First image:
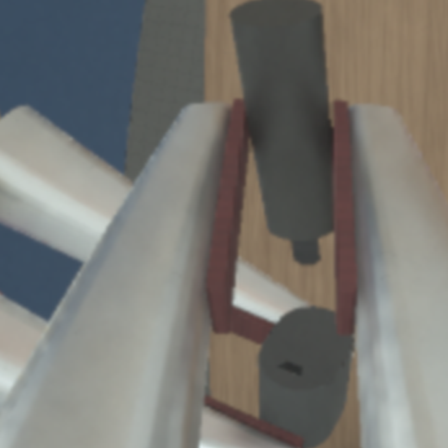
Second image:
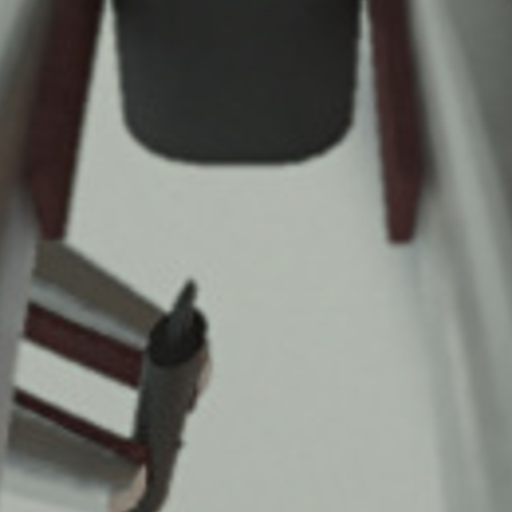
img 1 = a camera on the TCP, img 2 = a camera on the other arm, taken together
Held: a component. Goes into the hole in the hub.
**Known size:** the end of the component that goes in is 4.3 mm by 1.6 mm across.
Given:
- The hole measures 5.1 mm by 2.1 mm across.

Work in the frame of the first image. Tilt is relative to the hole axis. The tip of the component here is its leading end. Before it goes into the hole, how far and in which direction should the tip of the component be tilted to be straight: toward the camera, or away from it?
9° toward the camera
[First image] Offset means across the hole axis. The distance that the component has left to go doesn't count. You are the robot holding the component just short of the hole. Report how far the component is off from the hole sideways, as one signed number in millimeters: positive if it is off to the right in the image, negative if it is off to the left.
+2 mm
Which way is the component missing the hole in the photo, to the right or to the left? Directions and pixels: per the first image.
It's missing it to the right.
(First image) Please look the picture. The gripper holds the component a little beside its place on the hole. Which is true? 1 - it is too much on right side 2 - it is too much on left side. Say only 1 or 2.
1
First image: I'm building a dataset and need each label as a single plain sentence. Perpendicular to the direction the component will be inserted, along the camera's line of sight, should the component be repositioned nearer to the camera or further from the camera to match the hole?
It should be repositioned further from the camera.
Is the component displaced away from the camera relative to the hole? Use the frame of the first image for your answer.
No
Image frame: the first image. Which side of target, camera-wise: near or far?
Near.
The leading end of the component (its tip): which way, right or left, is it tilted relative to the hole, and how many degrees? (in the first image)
Right, 7°
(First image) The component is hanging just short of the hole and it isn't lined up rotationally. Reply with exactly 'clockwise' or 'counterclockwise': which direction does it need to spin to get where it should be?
clockwise
